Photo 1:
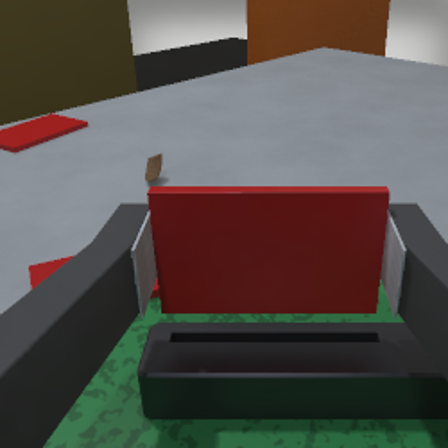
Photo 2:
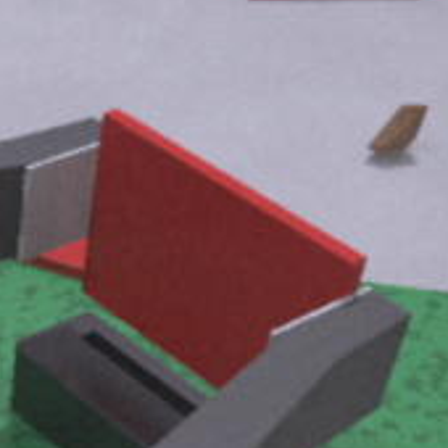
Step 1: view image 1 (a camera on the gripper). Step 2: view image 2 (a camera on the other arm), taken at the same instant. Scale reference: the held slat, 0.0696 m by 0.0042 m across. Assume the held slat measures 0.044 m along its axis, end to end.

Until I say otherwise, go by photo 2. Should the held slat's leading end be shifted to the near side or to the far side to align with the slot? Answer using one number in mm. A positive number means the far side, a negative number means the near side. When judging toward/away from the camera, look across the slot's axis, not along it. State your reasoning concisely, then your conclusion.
Photo 2: leading end at (189, 363), slot at (187, 408)
Photo 1: leading end at (269, 309), slot at (274, 336)
Let g be the gap along the axis, d the offset away from photo 2's camera, and s the offset to the right in photo 2
s ≈ -1.6 mm
In photo 2 it looks 9.9 mm out along the axis: 0.8 g + 0.6 d = 9.9
In photo 1 it looks -1.9 mm across the axis (right is positive): -0.64 d + 0.77 s = -1.9
Solving: g = 11.6 mm, d = 1.0 mm
So: -1.0
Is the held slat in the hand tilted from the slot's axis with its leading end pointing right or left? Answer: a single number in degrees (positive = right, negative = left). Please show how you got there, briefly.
Leading end at (189, 363)
30 mm back along its center line: (214, 242)
If it were straight, that would be at (213, 242)
The difference has a component of 0.0 px left
At about 4.91 px/mm, that's 0.0 / 4.91 = 0.0 mm
Its tail end leans asin(0.0 / 30) = 0° that way
So: 0
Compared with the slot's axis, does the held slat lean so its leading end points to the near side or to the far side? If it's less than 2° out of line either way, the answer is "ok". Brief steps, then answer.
Leading end at (189, 363)
30 mm back along its center line: (214, 242)
If it were straight, that would be at (213, 242)
The difference has a component of 0.3 px to the far side
At about 2.57 px/mm, that's 0.3 / 2.57 = 0.1 mm
Its tail end leans asin(0.1 / 30) = 0° that way
So: ok
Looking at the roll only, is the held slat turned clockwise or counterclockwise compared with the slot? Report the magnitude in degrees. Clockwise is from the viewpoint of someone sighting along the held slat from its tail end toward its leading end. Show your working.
Across its leading end, its midline runs from (87, 289) to (305, 446)
Matched to the slot, that would run from (87, 289) to (305, 446)
So it's rolled about 0°
So: 0°
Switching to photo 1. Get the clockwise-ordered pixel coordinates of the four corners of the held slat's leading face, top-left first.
(163, 306), (374, 305), (376, 313), (161, 314)
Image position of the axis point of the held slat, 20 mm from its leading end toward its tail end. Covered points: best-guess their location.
(268, 258)
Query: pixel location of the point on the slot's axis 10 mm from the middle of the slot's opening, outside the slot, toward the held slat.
(274, 313)
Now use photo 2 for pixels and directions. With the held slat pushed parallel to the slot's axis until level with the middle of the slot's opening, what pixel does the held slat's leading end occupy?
(181, 404)
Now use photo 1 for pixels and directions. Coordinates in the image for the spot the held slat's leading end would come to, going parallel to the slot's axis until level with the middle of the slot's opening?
(269, 337)
